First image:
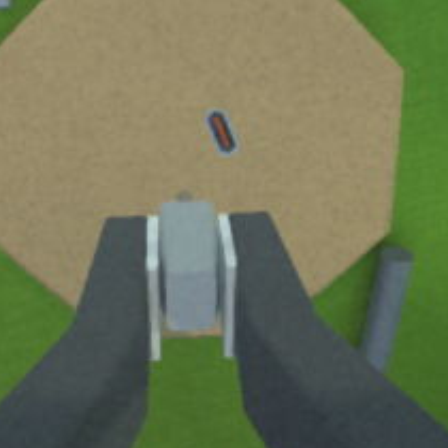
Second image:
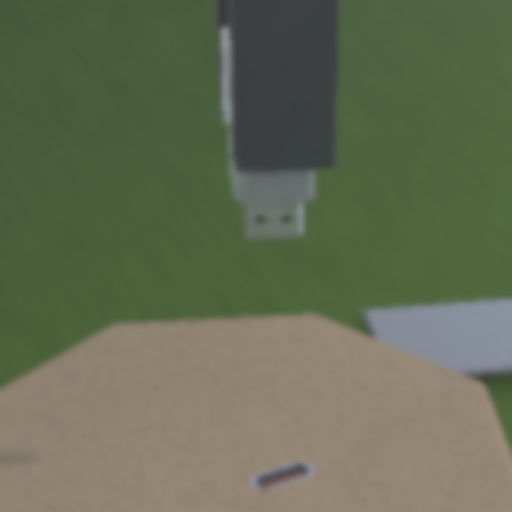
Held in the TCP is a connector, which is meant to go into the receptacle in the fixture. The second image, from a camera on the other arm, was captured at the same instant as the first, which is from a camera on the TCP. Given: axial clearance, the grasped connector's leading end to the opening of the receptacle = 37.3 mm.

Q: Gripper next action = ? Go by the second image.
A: Turn the connector 21° anticlockwise, as seen from its back end. Move the connector 0.9 mm to the right and 8.3 mm nearer to the camera. Then push it straight in.
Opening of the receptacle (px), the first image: (221, 132)
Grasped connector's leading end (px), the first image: (185, 214)
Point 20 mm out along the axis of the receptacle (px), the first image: (230, 170)
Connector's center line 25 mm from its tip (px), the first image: (190, 298)
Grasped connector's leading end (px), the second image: (273, 235)
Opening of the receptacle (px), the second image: (282, 476)
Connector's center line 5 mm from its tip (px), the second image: (272, 204)
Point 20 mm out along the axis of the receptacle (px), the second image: (281, 366)
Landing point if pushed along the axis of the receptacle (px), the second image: (276, 445)
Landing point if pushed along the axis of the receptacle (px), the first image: (179, 133)
